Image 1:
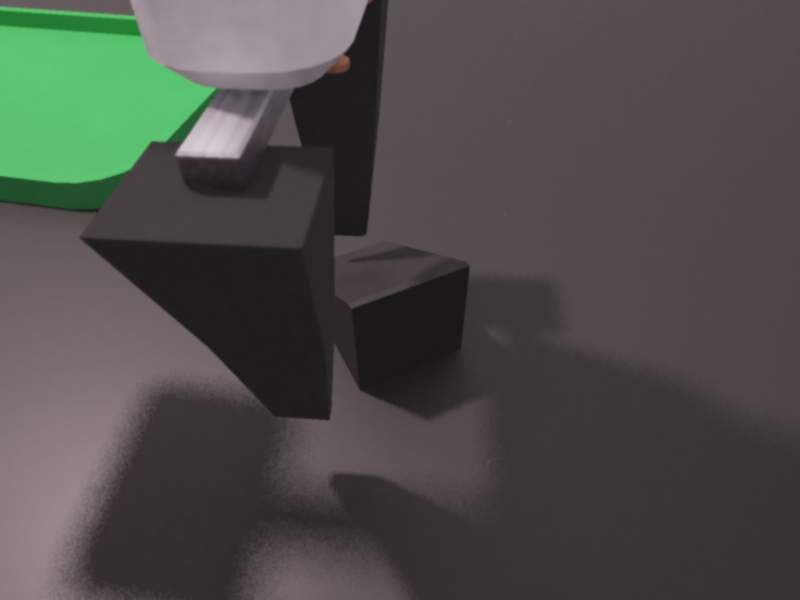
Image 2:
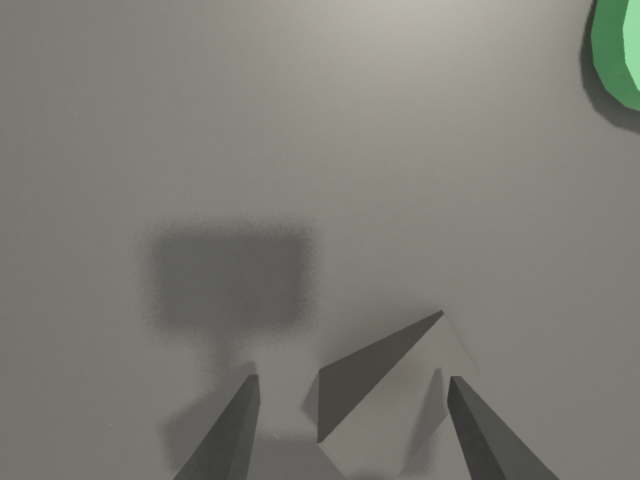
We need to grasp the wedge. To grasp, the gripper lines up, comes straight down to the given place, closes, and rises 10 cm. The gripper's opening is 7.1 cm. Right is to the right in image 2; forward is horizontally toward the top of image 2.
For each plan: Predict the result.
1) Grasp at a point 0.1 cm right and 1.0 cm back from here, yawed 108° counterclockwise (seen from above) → It's held firmly, and lifts cleanly.
